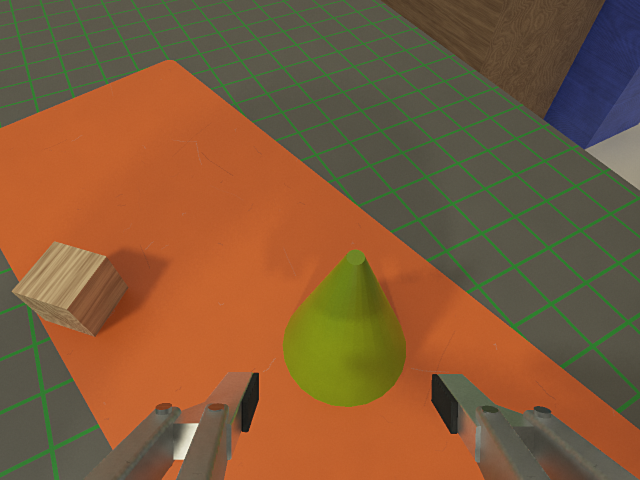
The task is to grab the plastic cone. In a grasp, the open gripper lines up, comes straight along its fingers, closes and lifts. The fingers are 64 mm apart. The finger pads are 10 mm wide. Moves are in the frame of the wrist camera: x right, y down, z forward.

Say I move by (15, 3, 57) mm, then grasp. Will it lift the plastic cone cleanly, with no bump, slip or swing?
No
